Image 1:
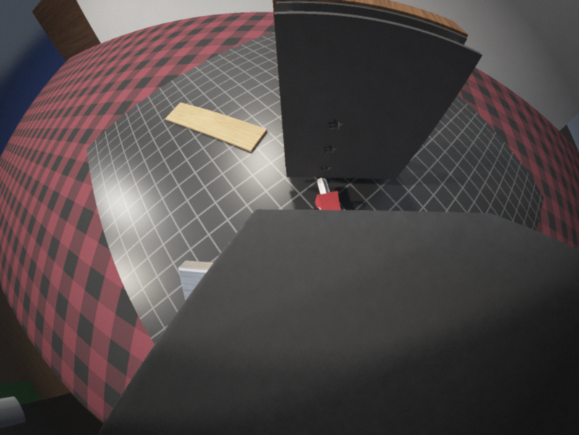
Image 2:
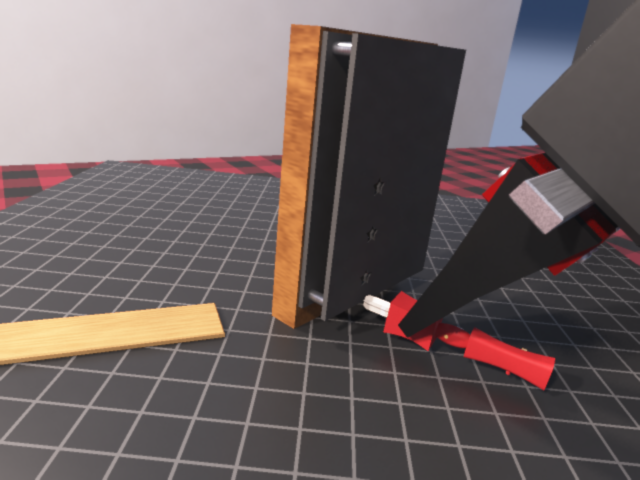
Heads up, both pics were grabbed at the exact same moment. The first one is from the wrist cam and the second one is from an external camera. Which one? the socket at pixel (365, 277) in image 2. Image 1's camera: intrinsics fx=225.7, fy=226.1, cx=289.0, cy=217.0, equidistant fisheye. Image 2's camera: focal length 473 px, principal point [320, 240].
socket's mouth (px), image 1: [325, 168]
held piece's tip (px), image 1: [320, 179]
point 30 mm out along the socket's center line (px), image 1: [327, 209]
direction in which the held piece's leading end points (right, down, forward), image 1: [-0.20, -0.94, 0.27]
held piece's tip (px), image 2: [365, 300]
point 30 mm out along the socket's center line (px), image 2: [421, 303]
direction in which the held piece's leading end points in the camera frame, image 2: [-0.86, -0.31, 0.41]
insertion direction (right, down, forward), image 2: [-0.74, -0.32, 0.59]
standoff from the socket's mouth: 0.0031 m
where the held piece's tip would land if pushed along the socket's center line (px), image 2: [360, 297]
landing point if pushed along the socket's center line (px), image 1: [320, 175]

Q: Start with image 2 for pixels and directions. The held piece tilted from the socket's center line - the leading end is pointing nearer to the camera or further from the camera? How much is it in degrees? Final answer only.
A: 12° nearer

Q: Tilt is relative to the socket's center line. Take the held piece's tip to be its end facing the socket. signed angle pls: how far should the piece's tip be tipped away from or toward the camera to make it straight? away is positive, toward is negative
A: +12°

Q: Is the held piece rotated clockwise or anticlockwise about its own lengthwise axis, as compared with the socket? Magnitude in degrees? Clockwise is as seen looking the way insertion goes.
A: Can't tell exactly from this view: somewhere between 9° clockwise and 21° anticlockwise. A closer look or another angle would help.

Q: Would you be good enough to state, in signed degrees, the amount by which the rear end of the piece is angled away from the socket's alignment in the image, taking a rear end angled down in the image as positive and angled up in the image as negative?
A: -4°

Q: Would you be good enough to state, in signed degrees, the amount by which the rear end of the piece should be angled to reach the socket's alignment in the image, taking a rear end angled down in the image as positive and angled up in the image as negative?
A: +4°

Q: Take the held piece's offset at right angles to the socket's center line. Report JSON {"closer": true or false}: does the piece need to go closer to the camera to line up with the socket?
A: {"closer": true}

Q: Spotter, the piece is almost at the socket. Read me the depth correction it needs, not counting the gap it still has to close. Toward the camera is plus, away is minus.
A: +3.3 mm
